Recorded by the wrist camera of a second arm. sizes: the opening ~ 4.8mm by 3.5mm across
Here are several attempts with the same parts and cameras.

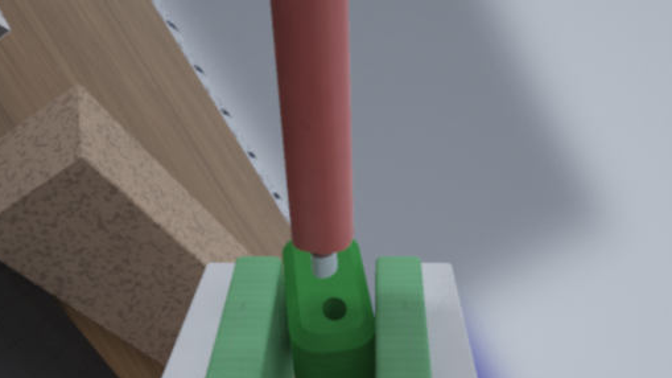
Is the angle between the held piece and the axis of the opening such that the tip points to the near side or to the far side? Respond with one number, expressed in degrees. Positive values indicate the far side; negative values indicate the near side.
-7
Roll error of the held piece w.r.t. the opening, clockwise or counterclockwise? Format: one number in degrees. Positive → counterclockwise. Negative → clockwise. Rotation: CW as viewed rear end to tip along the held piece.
-19
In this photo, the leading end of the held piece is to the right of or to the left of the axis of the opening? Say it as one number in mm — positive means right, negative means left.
-1.0
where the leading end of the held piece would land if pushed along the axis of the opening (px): [327, 308]
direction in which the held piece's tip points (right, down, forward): [0.00, 0.78, 0.62]

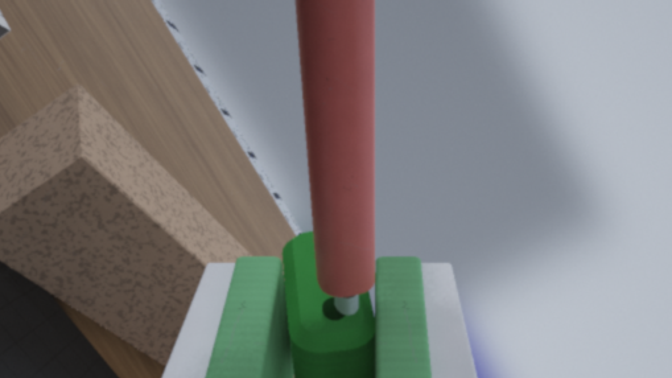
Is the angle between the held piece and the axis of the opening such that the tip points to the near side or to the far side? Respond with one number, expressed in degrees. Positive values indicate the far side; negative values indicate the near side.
-3
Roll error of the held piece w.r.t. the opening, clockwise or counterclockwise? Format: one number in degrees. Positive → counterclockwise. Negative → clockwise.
8
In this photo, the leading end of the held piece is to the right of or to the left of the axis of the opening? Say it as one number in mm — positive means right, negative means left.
1.8
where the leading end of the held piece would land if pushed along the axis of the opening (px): [346, 306]
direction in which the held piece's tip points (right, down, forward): [0.00, 0.73, 0.68]

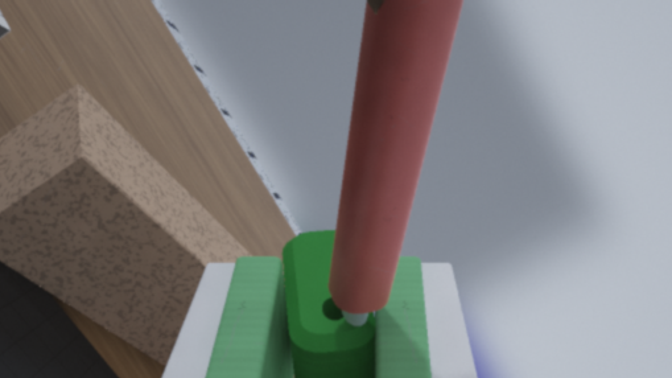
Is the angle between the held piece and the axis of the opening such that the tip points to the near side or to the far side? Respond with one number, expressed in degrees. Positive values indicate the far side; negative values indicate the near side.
7
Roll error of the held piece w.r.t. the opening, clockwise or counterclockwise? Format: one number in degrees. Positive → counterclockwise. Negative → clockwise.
13
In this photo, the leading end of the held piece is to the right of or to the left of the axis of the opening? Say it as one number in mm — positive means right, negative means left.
2.7
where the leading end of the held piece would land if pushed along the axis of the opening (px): [354, 321]
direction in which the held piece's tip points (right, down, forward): [-0.14, 0.61, 0.78]
